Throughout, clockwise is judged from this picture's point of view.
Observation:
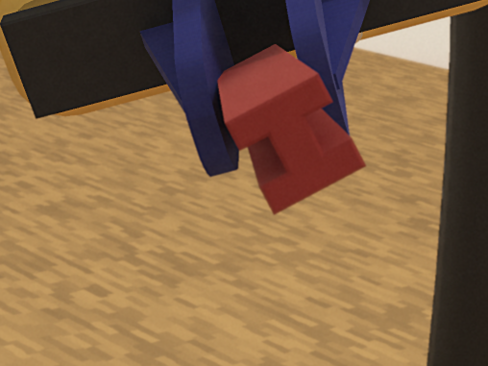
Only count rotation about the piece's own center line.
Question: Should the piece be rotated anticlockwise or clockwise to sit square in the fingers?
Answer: Clockwise
